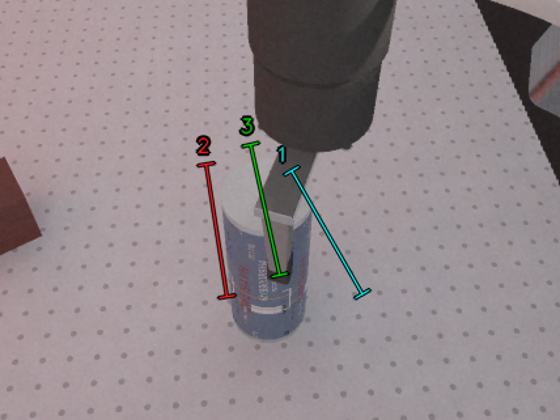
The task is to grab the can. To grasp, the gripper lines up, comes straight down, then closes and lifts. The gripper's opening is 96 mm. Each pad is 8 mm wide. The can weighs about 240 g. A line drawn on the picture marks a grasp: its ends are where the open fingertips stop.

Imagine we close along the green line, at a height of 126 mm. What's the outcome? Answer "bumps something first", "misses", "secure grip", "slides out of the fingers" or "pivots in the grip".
secure grip
